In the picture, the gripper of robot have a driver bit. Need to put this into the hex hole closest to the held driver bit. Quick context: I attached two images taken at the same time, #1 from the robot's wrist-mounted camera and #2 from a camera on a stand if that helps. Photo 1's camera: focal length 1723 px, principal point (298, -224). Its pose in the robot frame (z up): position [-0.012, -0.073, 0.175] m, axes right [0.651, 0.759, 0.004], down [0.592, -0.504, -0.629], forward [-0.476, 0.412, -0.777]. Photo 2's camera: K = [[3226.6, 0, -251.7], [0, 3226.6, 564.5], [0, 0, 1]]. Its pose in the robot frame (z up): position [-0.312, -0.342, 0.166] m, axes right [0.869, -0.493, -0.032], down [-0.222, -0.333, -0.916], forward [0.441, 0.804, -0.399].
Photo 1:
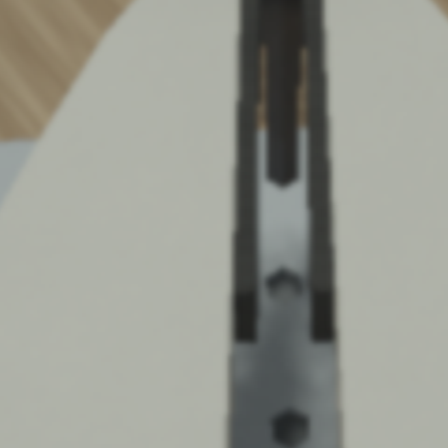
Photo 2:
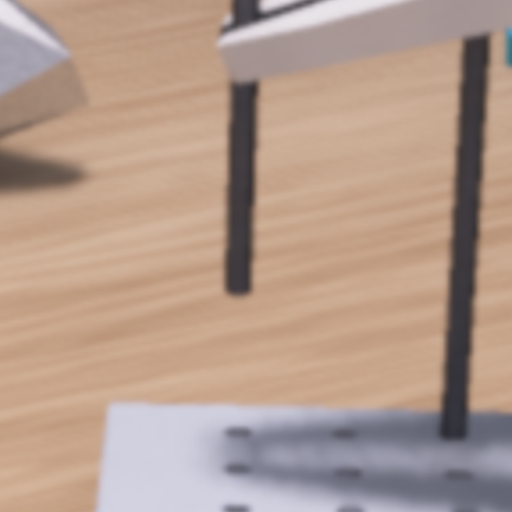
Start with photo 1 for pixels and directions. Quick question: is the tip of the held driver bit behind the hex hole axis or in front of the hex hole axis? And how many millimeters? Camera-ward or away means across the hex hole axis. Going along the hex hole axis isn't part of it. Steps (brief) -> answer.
Photo 1: tip at (283, 172), hex hole at (283, 285)
Photo 2: tip at (237, 293), hex hole at (237, 469)
Let g be the gap along the axis, d the offset away from photo 1's camera, and s the offset to the right in photo 1
s ≈ 0.0 mm
In photo 1 it looks 9.9 mm out along the axis: 0.38 g + 0.92 d = 9.9
In photo 2 it looks 22.6 mm out along the axis: 0.93 g + 0.01 d + 0.37 s = 22.6
Solving: g = 24.3 mm, d = 0.7 mm
=> behind, 0.7 mm

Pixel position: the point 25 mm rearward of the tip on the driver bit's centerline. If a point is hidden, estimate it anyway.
(281, 30)

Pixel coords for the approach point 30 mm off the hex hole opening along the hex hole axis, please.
(282, 149)

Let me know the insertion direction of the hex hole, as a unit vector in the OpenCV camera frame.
[0.00, 0.63, 0.78]

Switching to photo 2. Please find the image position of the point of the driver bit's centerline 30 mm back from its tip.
(244, 64)

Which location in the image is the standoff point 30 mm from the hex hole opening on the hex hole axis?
(244, 251)

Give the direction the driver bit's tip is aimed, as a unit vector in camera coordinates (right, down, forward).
[0.03, 0.92, 0.40]

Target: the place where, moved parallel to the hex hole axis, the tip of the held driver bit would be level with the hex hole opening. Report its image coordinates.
(232, 469)

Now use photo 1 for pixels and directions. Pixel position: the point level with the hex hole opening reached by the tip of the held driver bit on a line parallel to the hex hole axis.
(283, 279)
